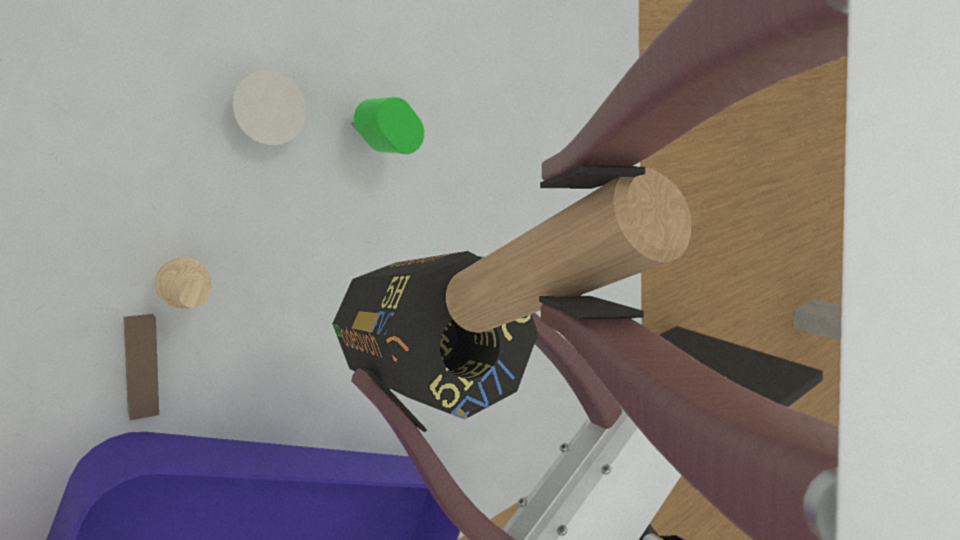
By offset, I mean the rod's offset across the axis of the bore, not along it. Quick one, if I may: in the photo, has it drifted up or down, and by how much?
Up, 15.1 mm

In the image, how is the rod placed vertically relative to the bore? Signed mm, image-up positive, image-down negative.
+15.1 mm

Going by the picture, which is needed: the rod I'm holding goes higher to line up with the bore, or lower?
lower

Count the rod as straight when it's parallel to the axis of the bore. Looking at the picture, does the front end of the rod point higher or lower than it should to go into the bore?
lower

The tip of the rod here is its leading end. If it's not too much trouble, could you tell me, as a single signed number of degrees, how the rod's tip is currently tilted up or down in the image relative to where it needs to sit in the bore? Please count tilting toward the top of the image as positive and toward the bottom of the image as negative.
-13°

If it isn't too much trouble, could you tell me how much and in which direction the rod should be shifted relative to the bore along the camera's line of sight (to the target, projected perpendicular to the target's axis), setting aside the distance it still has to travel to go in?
2.9 mm away from the camera

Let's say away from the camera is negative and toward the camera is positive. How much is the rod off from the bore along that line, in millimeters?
+2.9 mm
